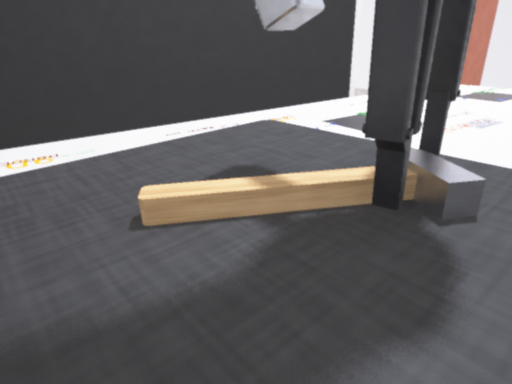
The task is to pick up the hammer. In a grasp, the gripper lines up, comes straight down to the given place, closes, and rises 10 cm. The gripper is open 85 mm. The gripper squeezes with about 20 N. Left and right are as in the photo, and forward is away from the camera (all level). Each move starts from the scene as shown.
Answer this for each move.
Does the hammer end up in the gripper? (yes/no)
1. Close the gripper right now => yes
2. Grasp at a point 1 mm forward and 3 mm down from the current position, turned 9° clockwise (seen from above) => yes
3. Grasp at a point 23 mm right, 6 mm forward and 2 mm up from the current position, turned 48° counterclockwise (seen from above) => no
